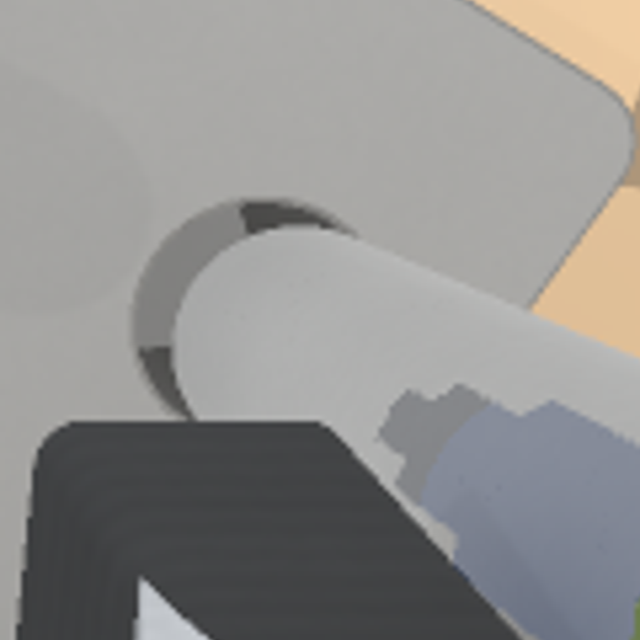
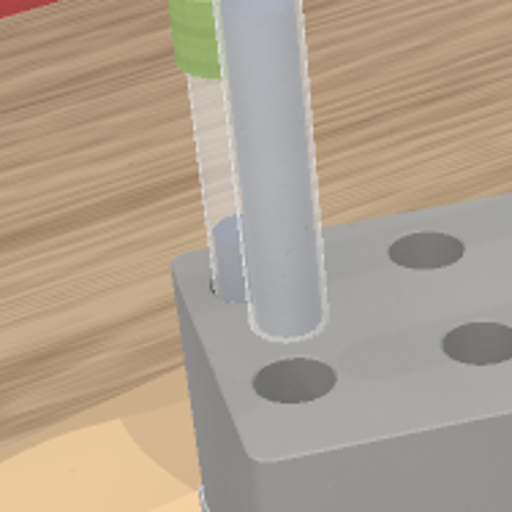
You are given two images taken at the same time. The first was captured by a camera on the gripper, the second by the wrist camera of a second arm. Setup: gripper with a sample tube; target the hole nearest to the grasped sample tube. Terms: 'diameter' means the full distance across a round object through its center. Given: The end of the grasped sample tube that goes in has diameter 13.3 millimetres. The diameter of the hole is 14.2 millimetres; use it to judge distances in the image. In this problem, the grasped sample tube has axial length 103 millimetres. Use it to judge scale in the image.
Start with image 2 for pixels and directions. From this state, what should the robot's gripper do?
It's lined up and straight, so guide it straight in.
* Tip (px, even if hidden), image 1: (291, 342)
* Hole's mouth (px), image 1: (259, 322)
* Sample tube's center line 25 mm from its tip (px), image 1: (387, 405)
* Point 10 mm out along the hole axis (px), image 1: (290, 342)
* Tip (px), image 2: (289, 325)
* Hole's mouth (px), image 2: (294, 378)
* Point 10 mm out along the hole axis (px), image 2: (289, 329)
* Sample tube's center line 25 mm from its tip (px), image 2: (276, 192)
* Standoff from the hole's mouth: 10.7 mm
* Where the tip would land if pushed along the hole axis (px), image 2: (295, 378)
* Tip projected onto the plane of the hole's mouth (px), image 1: (257, 321)
